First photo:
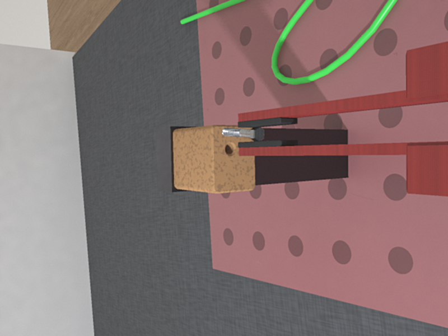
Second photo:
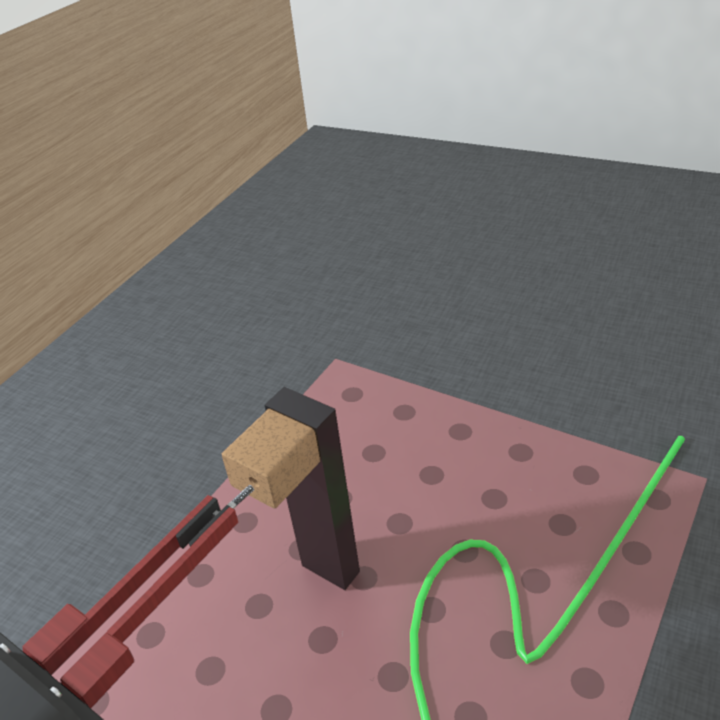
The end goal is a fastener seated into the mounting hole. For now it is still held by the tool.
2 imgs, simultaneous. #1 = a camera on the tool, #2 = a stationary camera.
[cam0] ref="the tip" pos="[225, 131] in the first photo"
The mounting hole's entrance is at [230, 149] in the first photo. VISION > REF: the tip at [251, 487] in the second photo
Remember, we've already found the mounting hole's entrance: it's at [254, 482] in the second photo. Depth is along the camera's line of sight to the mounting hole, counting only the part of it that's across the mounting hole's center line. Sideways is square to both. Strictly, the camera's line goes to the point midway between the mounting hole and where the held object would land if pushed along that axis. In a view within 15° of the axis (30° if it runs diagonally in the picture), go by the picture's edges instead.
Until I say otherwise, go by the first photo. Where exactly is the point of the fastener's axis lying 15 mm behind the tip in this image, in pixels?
[245, 133]
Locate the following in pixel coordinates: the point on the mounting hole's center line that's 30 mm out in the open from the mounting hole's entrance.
[269, 147]
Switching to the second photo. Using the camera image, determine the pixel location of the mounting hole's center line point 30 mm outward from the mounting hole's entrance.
[215, 520]
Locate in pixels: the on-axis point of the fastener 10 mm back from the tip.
[237, 500]
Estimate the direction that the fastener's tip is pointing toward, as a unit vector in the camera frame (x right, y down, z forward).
[0.65, -0.55, 0.53]
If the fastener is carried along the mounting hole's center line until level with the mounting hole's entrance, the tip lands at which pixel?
[262, 476]
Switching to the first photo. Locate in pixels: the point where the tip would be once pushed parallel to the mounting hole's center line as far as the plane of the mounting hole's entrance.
[214, 132]
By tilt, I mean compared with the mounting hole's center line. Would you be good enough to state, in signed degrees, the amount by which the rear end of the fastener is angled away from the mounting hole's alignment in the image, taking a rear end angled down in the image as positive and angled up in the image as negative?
+6°
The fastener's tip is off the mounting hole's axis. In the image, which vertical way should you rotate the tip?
Down
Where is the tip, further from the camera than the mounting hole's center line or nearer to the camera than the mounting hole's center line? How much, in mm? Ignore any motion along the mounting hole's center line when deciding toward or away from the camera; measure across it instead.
9.1 mm nearer
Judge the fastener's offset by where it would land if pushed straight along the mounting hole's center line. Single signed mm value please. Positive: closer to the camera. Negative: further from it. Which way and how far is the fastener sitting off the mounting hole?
9.1
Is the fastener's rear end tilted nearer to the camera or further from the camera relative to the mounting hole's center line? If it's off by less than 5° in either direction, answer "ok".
ok
